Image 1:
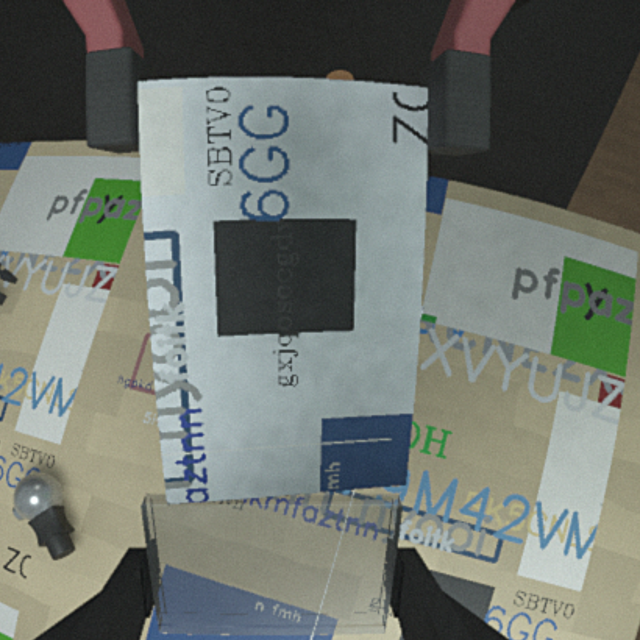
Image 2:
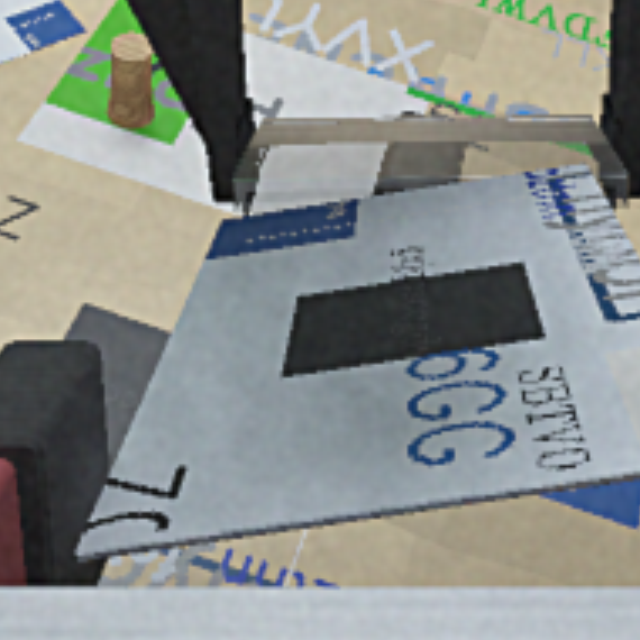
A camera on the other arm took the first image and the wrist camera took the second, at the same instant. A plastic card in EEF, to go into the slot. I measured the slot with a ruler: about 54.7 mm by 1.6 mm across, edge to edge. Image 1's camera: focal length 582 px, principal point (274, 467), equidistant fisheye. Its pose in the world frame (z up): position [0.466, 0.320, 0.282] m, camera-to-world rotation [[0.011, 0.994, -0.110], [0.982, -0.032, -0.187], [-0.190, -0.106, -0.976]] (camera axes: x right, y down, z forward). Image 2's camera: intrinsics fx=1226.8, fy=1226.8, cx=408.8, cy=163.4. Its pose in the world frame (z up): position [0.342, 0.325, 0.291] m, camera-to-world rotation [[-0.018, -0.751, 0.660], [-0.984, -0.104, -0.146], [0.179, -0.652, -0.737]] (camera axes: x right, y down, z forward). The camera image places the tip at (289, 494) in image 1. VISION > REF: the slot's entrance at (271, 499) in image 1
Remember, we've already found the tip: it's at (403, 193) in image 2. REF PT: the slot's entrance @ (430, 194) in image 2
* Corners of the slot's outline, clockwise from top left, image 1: (154, 496), (388, 497), (390, 500), (153, 500)
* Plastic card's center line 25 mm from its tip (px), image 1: (289, 386)
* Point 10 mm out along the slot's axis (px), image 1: (271, 458)
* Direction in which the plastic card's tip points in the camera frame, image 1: [0.01, 0.89, 0.45]
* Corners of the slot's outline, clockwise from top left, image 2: (251, 191), (610, 187), (610, 197), (251, 201)
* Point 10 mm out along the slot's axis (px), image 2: (431, 215)
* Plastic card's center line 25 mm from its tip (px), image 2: (404, 251)
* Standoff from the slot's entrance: 1 mm
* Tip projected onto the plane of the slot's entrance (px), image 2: (403, 191)
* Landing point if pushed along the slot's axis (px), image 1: (289, 500)
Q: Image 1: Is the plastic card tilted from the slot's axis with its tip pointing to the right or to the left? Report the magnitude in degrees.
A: 1° right
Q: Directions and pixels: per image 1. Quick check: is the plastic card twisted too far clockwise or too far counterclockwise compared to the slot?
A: counterclockwise
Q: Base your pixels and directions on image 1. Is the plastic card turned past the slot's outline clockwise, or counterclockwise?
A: counterclockwise
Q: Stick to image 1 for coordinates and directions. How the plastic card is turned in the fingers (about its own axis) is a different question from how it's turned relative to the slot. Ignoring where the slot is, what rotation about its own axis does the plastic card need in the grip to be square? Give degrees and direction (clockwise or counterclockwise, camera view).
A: 9° clockwise
